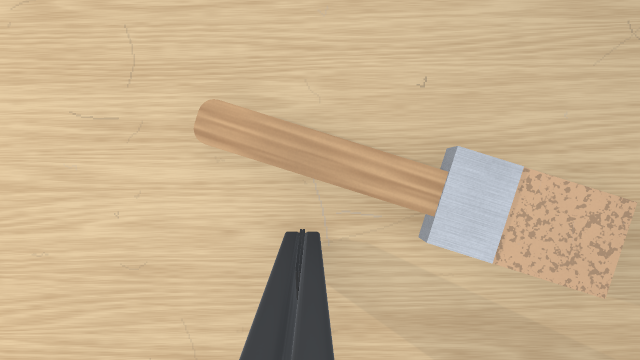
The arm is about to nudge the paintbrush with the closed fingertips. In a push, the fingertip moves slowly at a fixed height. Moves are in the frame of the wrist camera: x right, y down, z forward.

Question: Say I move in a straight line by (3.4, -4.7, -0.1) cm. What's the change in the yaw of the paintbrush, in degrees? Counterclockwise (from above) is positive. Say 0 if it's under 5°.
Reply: -25

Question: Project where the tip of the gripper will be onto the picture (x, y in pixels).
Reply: (387, 130)

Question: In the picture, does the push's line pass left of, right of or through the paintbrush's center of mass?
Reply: Left of it
